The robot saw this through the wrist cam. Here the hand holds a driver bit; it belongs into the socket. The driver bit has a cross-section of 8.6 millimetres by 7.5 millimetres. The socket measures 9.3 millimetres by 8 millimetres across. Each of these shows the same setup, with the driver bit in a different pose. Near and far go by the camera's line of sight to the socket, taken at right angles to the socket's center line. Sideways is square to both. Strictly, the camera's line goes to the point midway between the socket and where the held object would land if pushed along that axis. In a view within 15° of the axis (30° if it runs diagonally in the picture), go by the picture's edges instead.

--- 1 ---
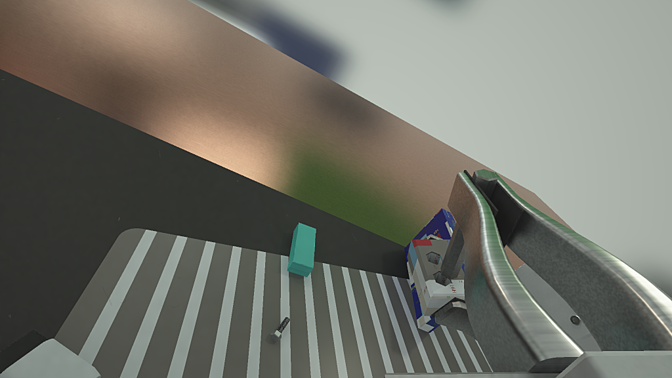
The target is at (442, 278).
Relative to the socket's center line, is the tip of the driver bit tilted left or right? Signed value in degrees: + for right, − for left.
1
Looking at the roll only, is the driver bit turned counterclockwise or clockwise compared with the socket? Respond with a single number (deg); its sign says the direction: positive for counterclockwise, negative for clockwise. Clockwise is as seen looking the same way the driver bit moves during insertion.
-12
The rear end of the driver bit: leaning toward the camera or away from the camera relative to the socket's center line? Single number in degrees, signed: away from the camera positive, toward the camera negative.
0
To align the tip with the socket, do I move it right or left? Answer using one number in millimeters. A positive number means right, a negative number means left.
-1.7
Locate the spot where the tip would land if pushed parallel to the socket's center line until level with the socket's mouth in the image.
(447, 275)
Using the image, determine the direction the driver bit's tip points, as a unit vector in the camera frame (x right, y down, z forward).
[-0.01, 0.82, 0.57]

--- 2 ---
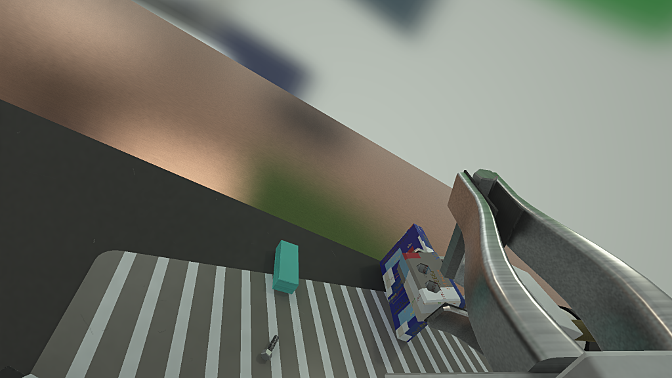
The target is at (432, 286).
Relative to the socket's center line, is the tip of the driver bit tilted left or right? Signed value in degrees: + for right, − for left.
2
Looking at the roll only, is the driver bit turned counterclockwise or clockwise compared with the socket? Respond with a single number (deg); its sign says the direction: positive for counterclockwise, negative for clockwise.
6
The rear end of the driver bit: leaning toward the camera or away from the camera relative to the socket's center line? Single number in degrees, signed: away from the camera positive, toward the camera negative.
-5
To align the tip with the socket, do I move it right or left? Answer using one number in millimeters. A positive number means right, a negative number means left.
-4.4
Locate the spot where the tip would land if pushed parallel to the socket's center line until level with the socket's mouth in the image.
(436, 299)
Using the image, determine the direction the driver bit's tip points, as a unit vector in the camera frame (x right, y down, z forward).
[-0.01, 0.82, 0.57]

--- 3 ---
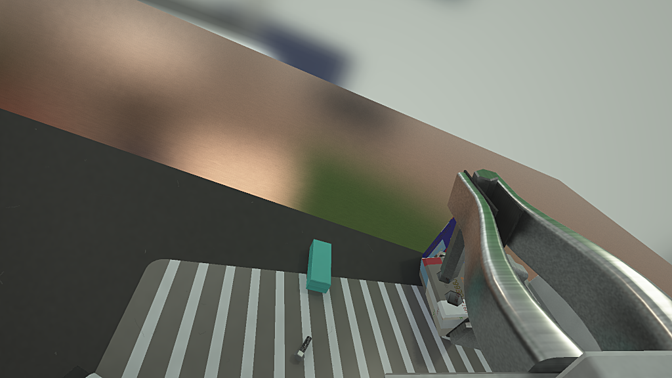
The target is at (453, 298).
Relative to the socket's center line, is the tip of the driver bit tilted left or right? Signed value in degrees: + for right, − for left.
-5
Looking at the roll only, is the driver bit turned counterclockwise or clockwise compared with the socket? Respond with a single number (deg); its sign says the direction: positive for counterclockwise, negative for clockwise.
-6
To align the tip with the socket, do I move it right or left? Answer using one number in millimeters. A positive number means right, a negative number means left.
5.2
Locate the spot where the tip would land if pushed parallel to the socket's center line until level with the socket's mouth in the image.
(445, 286)
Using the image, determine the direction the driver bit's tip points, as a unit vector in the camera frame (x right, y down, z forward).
[-0.01, 0.82, 0.57]

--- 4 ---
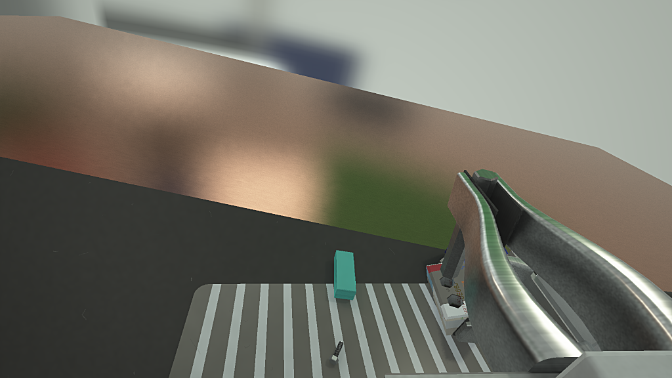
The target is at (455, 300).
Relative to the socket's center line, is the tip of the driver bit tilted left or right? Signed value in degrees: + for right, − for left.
-14
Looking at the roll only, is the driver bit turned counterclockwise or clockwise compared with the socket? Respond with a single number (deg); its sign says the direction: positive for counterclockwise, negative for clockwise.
-2
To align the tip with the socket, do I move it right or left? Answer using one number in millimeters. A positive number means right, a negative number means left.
3.2
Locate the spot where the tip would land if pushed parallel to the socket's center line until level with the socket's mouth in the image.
(449, 306)
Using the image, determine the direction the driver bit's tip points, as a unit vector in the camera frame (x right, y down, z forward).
[-0.01, 0.82, 0.57]

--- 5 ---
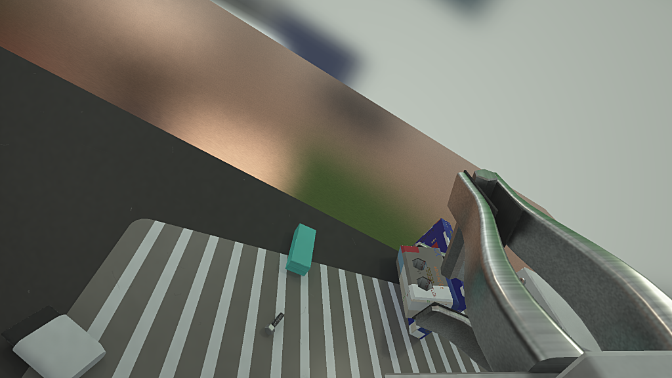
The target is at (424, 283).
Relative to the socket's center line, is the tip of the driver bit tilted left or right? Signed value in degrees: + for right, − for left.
2
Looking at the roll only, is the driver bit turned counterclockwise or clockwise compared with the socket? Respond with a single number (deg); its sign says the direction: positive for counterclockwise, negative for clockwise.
-11
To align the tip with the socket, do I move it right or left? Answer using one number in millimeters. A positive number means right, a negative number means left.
-8.4
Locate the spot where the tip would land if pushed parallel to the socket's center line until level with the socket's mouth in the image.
(442, 287)
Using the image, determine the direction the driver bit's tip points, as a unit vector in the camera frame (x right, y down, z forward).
[-0.01, 0.82, 0.57]

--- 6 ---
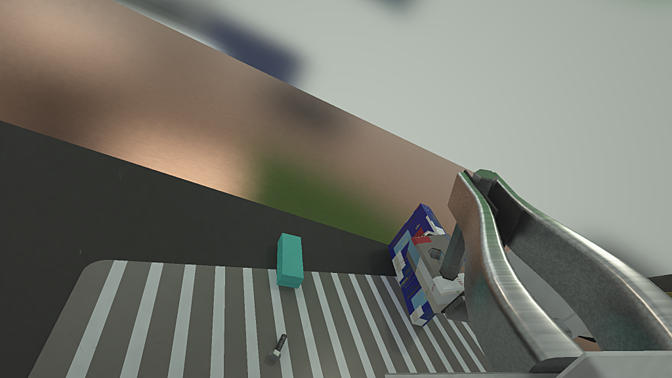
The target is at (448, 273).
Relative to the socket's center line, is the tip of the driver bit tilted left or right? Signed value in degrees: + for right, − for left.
0
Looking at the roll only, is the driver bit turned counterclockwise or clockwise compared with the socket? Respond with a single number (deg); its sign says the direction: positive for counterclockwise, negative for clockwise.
0
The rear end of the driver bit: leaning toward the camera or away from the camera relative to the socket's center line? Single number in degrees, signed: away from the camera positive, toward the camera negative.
0
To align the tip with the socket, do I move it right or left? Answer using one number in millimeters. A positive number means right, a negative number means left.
-0.1
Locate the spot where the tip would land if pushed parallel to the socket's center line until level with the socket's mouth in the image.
(448, 273)
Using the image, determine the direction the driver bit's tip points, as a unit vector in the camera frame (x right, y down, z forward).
[-0.01, 0.82, 0.57]

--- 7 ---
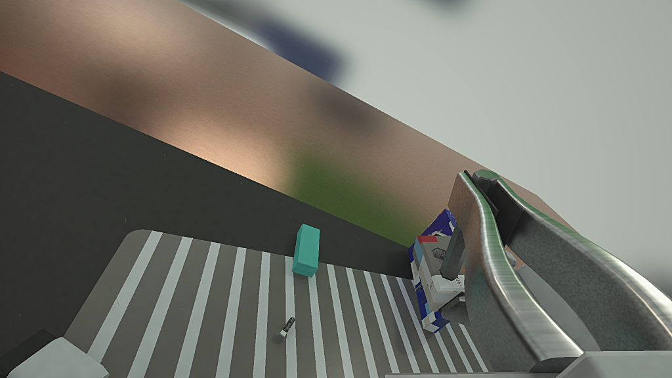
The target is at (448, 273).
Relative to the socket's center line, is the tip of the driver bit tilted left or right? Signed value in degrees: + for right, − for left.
0
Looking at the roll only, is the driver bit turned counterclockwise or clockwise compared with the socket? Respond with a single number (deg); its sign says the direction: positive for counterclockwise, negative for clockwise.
0
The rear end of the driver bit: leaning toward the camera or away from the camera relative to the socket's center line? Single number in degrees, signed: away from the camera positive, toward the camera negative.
0
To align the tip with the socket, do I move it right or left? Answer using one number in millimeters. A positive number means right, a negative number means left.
0.0
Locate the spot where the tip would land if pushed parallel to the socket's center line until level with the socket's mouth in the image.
(448, 273)
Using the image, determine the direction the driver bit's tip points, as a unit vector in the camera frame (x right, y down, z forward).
[-0.01, 0.82, 0.57]
